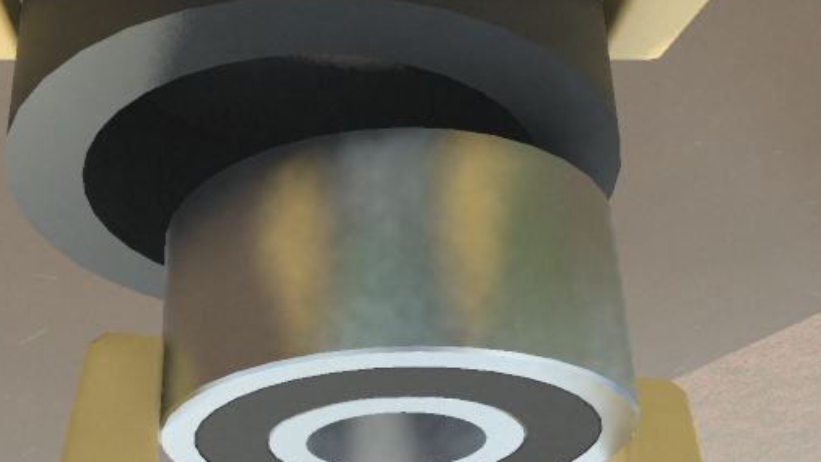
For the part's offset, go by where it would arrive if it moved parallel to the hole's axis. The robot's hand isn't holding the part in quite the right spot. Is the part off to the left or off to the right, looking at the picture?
It's off to the right.

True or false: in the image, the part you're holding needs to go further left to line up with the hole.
True

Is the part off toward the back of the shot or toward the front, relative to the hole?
Toward the back

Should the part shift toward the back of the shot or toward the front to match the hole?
Toward the front

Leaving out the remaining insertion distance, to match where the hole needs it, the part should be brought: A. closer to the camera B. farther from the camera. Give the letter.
A
